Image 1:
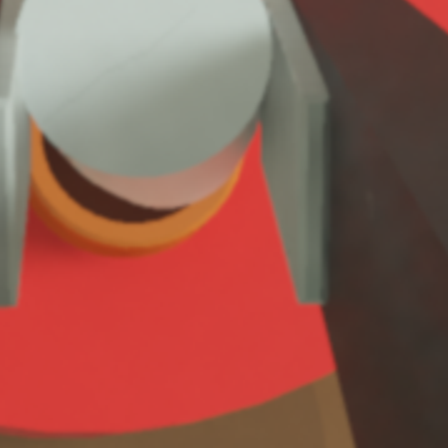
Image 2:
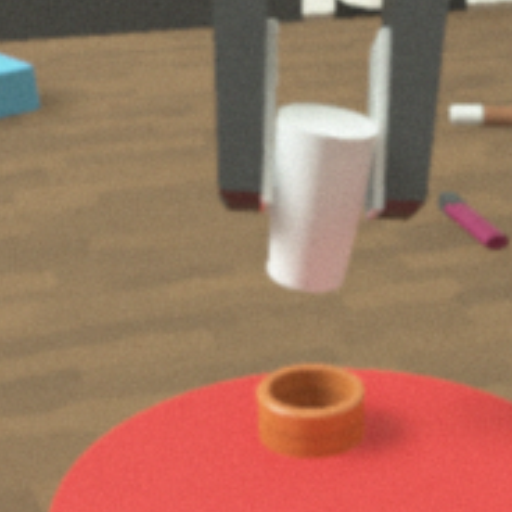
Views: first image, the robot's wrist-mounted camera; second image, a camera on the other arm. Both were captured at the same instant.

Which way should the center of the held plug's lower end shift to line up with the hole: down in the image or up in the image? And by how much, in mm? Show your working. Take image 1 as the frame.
Tip at (164, 122), hole at (132, 131)
Gap along the axis ≈ 19.0 mm
Pushed straight in, it lands at (139, 163)
Its miss has a component of 31.2 px down in the image
Scale that way ≈ 12.49 px/mm
Offset = 31.2 / 12.49 = 2.5 mm
Answer: 2.5 mm up

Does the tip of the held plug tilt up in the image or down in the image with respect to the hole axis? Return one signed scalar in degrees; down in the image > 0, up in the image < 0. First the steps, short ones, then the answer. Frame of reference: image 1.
Tip at (164, 122)
20 mm back along its center line: (146, 64)
If it were straight, that would be at (198, 67)
The difference has a component of 2.8 px up in the image
At about 16.3 px/mm, that's 2.8 / 16.3 = 0.2 mm
Its tail end leans asin(0.2 / 20) = 1° that way, so its tip points down in the image
Answer: 1

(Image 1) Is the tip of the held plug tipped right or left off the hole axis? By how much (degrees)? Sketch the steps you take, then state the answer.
Tip at (164, 122)
20 mm back along its center line: (146, 64)
If it were straight, that would be at (198, 67)
The difference has a component of 51.2 px left
At about 16.46 px/mm, that's 51.2 / 16.46 = 3.1 mm
Its tail end leans asin(3.1 / 20) = 9° that way, so its tip points right
Answer: 9 deg right
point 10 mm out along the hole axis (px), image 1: (144, 109)
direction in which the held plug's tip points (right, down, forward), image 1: [0.11, 0.20, 0.97]
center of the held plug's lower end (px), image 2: (305, 275)
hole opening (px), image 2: (311, 388)
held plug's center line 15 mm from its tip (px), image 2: (319, 183)
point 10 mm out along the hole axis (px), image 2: (310, 333)
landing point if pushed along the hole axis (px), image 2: (307, 381)

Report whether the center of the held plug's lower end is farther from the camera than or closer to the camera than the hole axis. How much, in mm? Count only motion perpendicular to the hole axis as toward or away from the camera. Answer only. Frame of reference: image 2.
2.5 mm farther

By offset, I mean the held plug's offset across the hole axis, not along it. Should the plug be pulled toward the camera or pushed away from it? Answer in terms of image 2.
pulled
